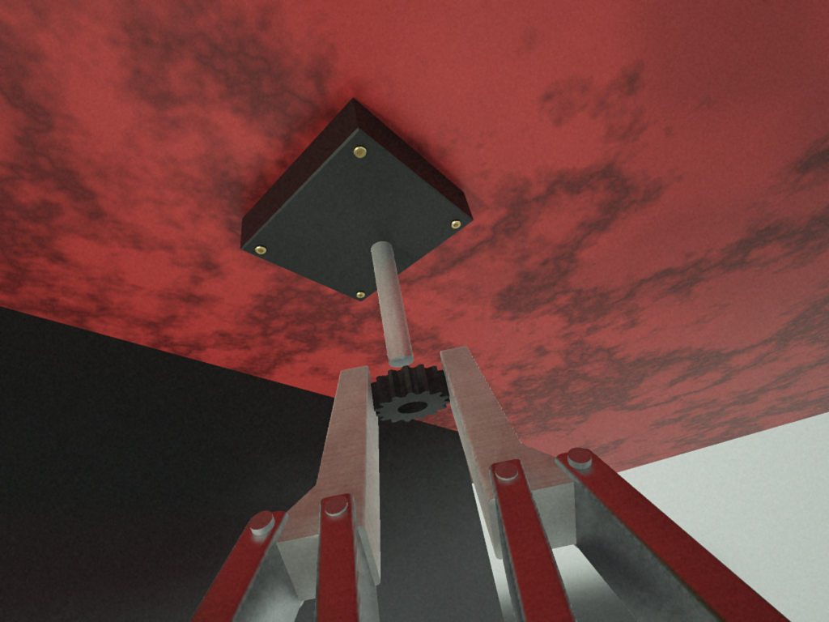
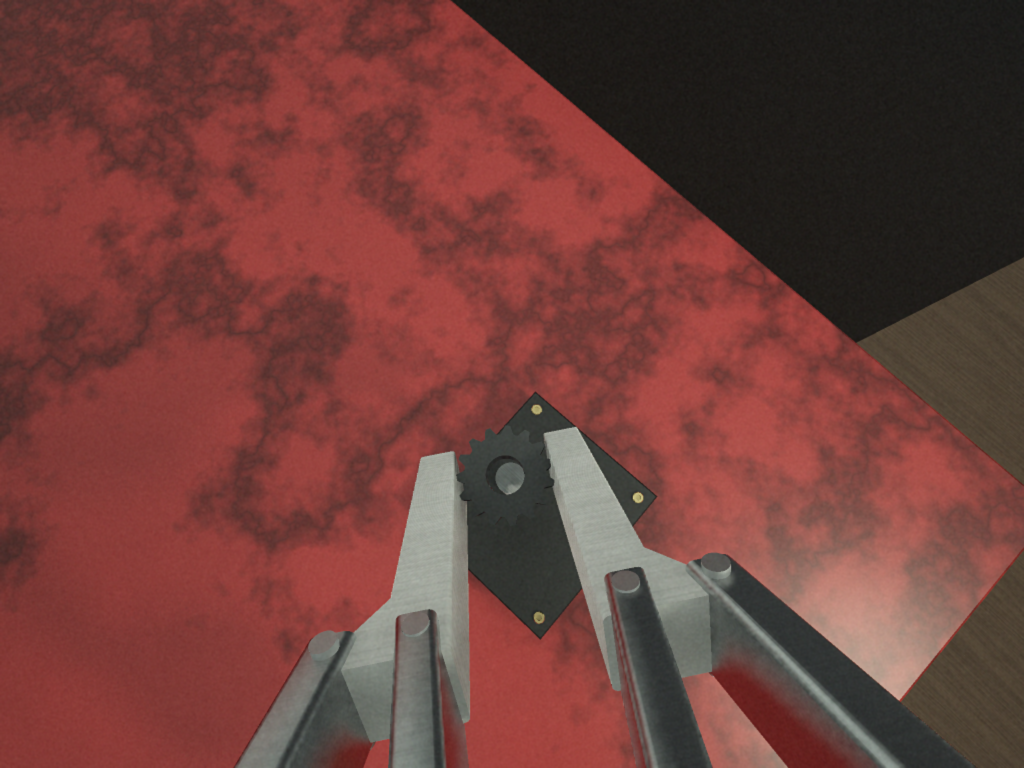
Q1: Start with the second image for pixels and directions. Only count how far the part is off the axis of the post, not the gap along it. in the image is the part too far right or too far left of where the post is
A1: too far left
